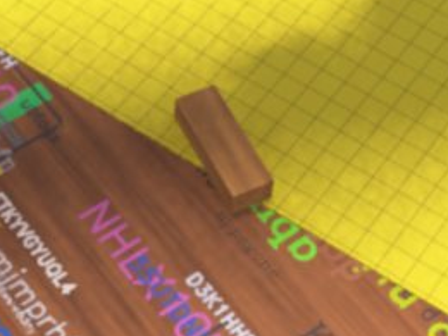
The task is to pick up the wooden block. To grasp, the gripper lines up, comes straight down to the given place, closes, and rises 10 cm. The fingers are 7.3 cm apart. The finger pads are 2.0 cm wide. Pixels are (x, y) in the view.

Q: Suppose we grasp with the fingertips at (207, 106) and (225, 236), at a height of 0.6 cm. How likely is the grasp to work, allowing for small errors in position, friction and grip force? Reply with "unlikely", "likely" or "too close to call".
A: unlikely
